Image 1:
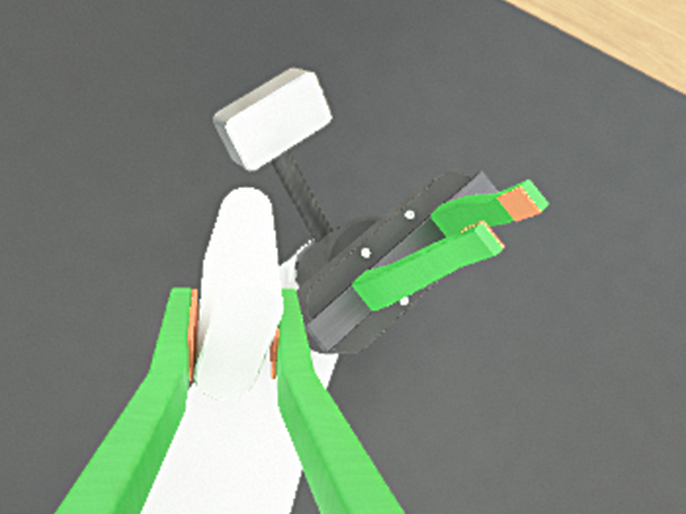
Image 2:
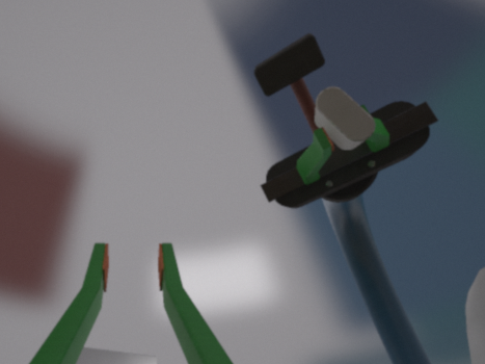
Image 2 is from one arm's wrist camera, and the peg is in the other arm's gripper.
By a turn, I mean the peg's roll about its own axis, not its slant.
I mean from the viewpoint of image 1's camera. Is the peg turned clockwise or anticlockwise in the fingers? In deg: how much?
Clockwise, 16°
